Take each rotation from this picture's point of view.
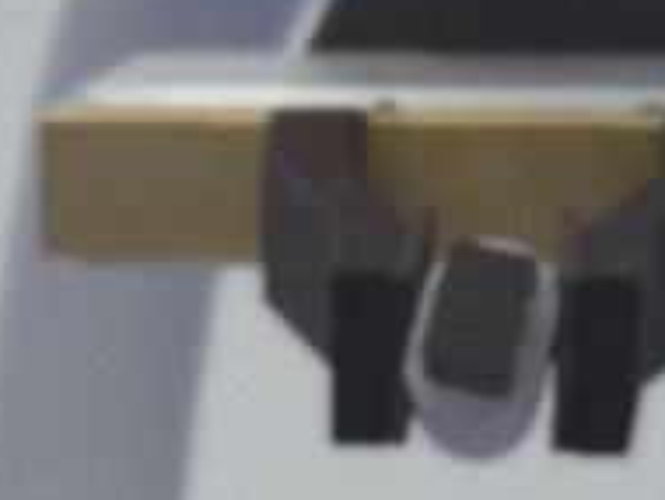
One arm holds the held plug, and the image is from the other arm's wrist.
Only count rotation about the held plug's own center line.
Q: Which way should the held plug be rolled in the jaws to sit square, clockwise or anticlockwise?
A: anticlockwise
